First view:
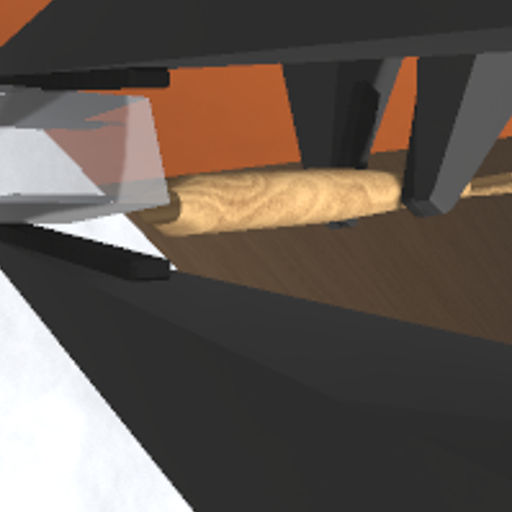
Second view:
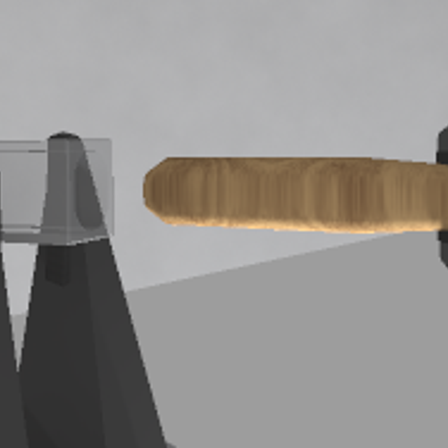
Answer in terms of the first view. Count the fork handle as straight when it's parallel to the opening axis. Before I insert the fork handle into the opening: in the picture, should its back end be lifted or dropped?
Dropped
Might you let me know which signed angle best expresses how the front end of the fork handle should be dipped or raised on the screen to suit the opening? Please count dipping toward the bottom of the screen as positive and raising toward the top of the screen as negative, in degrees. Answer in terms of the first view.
-3°
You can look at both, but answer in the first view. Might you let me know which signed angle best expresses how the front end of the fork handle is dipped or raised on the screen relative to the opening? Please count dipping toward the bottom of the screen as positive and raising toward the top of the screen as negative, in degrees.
+3°
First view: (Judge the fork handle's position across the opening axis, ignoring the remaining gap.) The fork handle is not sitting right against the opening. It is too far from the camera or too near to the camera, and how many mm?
Too near to the camera, by 1 mm.
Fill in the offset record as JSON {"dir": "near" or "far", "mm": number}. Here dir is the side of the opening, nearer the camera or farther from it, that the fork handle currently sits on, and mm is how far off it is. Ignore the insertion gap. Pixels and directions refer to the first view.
{"dir": "near", "mm": 1}
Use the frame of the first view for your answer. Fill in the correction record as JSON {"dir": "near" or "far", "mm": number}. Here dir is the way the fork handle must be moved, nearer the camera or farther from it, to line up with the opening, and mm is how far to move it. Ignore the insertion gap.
{"dir": "far", "mm": 1}
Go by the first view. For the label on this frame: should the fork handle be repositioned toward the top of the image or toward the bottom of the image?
Top
